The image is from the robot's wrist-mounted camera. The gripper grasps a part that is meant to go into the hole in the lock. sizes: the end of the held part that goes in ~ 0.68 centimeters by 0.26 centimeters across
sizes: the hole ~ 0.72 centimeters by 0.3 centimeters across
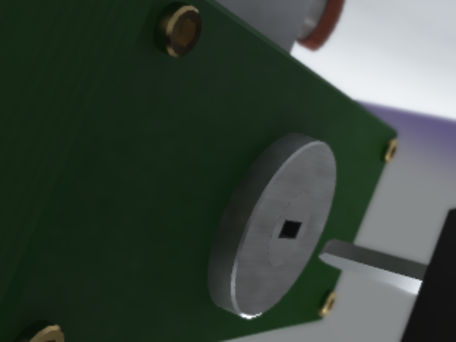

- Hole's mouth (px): (290, 229)
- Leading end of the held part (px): (325, 252)
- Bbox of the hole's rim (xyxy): [277, 219, 302, 239]
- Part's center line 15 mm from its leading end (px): (400, 273)
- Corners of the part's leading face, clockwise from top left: (326, 242), (332, 248), (324, 262), (318, 256)
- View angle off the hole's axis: 69°
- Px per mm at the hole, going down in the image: 6.3
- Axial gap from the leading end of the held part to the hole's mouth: 7 mm
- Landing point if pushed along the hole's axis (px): (283, 235)
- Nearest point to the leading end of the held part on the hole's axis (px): (331, 246)
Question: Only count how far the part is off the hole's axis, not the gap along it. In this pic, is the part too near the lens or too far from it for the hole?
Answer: Too near
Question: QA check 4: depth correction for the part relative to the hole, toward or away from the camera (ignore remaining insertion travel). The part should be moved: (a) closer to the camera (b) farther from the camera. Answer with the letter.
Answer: b
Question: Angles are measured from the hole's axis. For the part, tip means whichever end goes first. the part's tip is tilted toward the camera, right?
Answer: no
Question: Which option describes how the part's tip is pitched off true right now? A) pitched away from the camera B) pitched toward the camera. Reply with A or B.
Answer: A
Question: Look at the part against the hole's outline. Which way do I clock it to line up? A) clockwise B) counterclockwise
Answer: B
